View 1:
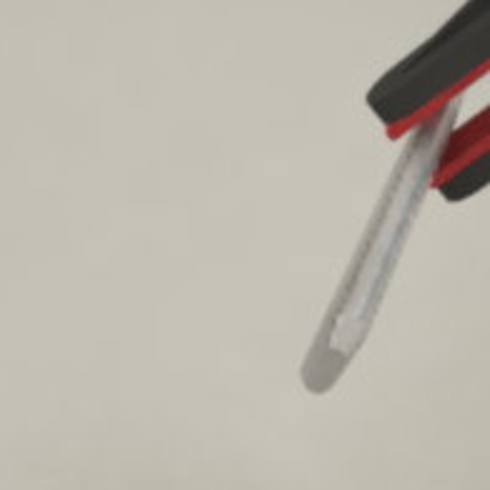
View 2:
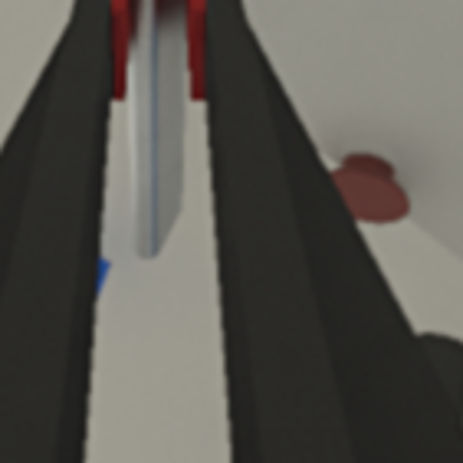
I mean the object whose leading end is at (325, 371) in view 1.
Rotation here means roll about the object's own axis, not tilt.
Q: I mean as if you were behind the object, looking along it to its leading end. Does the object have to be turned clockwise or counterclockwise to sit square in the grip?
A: Counterclockwise

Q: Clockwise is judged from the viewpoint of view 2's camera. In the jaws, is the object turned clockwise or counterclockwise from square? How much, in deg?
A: Clockwise, 24°

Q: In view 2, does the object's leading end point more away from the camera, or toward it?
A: Away
